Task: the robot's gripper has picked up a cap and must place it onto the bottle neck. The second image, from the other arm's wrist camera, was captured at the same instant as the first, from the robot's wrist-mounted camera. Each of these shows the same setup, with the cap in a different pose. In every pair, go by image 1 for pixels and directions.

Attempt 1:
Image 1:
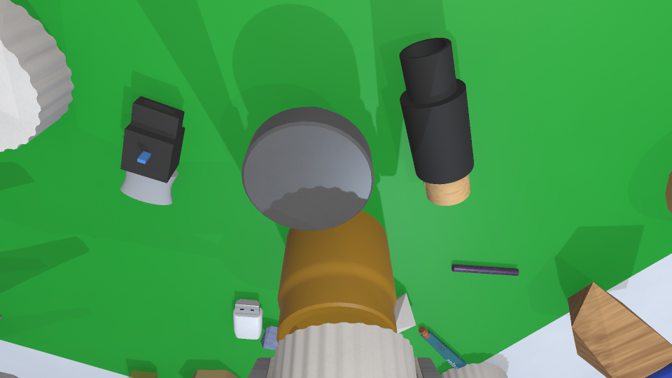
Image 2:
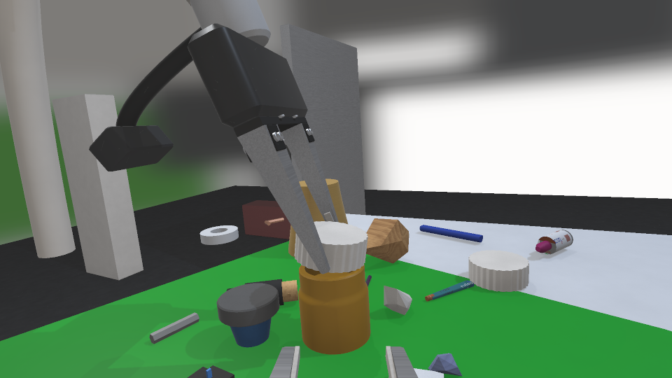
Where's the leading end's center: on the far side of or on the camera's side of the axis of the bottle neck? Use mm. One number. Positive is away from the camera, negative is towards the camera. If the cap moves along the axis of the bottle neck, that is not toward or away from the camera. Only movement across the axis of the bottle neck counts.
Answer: -1

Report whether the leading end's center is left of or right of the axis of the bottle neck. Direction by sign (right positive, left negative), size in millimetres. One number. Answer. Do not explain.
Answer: 3

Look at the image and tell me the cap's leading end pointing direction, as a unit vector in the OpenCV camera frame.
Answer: [0.00, -0.72, 0.70]

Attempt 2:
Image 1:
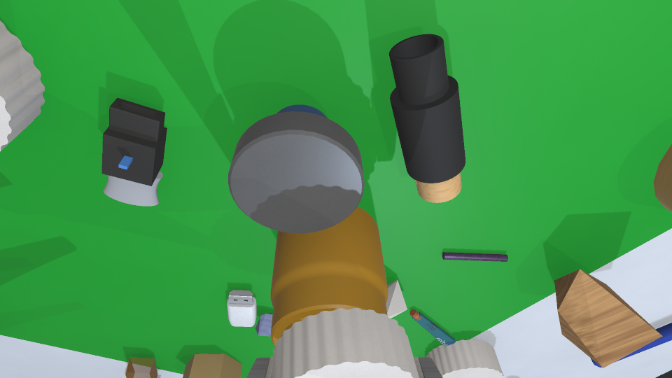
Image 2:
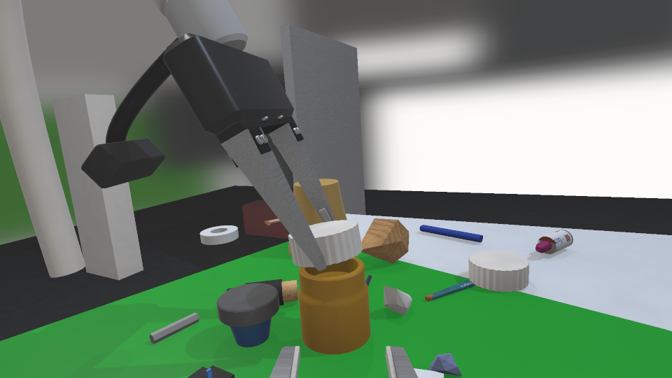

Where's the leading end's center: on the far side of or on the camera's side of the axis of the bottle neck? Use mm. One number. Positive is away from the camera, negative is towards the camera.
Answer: -3

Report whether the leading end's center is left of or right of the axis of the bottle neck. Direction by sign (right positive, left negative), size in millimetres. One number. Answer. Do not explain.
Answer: 4

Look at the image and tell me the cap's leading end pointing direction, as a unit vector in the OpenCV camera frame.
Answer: [-0.09, -0.57, 0.82]

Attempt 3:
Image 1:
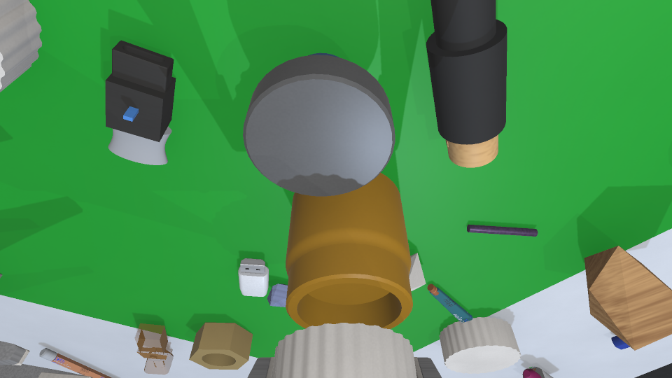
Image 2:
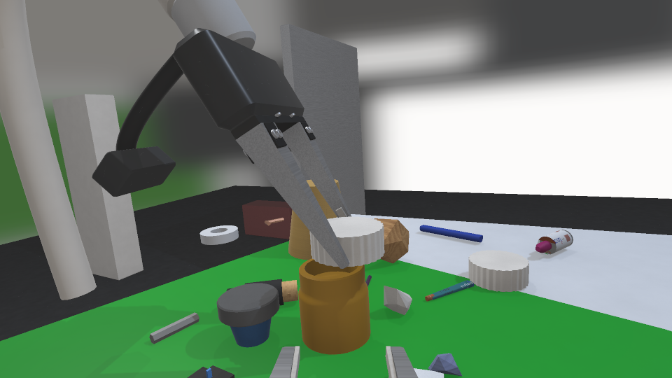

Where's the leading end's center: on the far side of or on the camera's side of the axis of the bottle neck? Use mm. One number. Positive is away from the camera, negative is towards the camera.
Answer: 14

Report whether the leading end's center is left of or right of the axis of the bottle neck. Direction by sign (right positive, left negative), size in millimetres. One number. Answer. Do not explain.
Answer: -2

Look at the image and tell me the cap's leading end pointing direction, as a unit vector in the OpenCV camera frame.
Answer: [0.00, -0.72, 0.69]

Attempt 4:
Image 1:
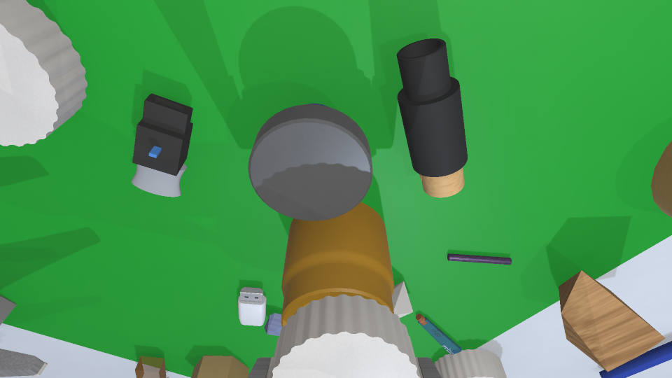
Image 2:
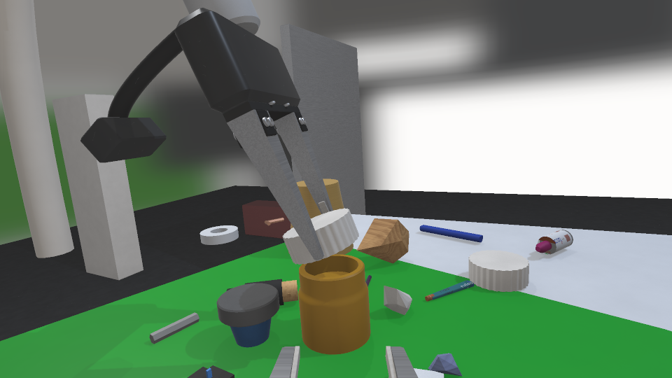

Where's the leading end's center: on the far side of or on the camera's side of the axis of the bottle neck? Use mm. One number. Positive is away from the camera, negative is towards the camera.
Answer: -4

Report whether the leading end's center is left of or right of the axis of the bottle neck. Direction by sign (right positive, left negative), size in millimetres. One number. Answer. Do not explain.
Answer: 2

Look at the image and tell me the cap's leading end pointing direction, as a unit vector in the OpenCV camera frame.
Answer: [0.00, -0.34, 0.94]

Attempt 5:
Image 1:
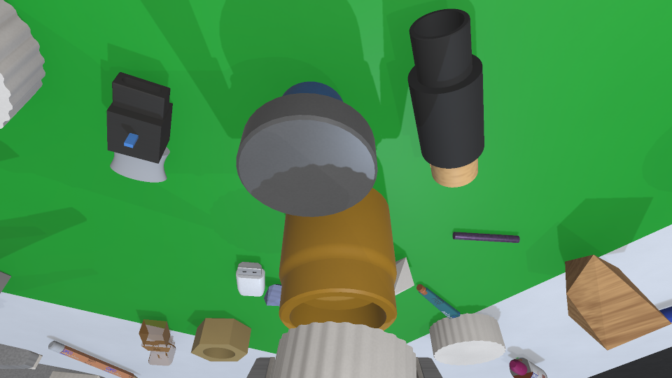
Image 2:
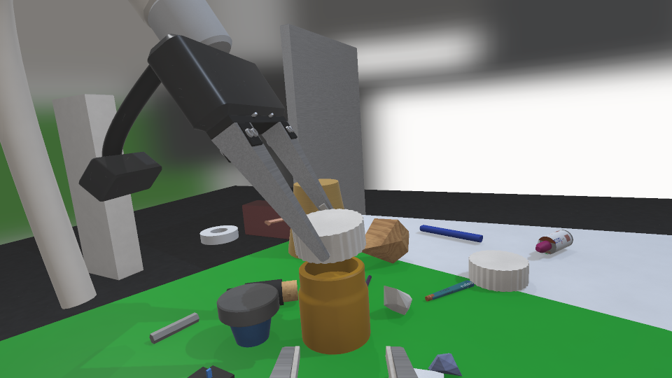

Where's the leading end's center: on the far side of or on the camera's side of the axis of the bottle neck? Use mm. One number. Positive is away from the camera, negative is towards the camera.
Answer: 0

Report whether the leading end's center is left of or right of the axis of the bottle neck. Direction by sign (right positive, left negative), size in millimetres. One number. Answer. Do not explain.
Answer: 3

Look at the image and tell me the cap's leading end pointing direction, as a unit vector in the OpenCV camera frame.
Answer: [0.11, -0.71, 0.69]
